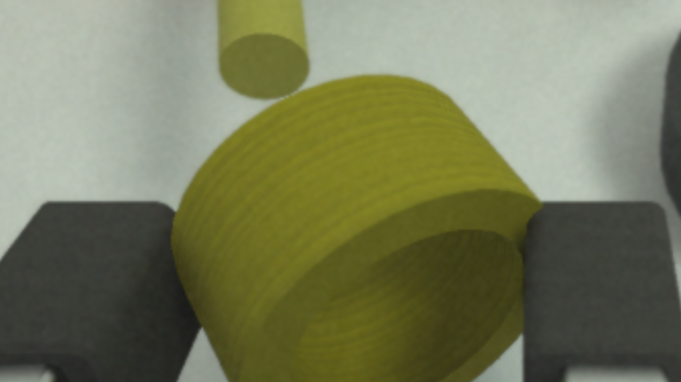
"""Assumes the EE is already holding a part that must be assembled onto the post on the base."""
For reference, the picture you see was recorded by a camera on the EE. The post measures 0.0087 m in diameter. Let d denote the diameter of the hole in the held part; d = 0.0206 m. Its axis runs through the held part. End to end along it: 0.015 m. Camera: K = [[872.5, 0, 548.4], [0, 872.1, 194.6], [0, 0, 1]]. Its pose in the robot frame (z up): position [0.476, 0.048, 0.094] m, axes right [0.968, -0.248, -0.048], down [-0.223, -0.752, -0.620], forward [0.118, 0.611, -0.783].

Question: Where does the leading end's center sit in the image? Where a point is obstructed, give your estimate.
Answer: [334, 205]
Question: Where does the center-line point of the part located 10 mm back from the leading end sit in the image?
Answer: [385, 282]
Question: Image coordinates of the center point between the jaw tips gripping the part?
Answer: [361, 259]
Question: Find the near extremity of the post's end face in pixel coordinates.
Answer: [260, 33]
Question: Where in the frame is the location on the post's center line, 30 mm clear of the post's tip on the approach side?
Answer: [283, 321]
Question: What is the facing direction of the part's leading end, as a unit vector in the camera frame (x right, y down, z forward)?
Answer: [-0.56, -0.63, 0.54]
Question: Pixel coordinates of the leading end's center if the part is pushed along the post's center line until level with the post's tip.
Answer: [317, 71]
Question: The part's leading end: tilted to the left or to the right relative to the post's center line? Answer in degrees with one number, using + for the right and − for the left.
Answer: -19
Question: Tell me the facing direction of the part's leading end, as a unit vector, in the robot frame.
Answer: [-0.33, 0.94, 0.00]
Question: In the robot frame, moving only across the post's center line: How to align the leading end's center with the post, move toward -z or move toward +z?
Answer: +z
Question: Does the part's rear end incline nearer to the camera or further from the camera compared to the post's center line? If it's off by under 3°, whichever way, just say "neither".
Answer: Nearer
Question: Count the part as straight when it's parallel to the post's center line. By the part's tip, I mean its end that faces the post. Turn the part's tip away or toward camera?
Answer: toward
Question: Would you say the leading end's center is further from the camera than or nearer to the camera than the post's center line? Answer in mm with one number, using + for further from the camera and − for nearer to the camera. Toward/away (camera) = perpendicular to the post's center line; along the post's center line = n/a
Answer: 1
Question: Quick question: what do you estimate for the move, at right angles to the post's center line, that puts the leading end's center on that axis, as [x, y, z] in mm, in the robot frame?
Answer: [-4.8, 0.0, 1.8]
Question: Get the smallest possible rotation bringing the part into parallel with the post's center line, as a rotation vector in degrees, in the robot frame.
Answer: [0, 0, -20]
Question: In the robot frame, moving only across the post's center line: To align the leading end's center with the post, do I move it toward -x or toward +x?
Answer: -x
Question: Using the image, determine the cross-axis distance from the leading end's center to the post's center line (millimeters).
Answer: 5
